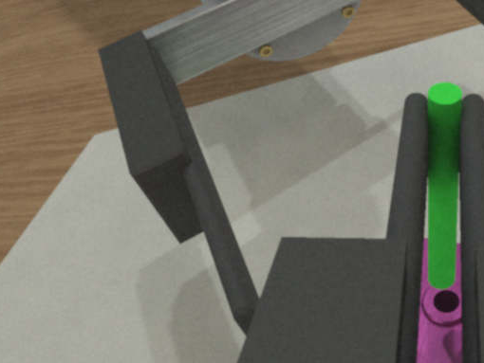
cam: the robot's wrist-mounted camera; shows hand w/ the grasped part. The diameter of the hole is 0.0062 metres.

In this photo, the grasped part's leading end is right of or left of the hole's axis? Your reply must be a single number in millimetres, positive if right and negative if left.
-1.2
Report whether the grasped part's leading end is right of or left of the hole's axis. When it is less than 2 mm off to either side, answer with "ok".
ok
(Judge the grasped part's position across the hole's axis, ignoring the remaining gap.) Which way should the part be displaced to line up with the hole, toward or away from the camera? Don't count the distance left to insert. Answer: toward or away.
away
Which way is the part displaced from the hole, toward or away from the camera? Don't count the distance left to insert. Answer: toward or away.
toward
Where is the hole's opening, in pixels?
(446, 301)
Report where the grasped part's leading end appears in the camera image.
(441, 277)
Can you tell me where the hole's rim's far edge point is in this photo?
(446, 289)
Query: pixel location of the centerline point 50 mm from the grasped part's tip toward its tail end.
(444, 107)
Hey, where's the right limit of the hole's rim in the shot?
(459, 301)
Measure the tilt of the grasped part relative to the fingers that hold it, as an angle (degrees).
74°
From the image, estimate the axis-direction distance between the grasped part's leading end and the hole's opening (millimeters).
12.2 mm
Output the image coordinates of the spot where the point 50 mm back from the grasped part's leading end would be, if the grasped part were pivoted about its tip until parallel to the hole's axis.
(444, 107)
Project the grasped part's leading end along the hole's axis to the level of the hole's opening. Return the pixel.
(440, 310)
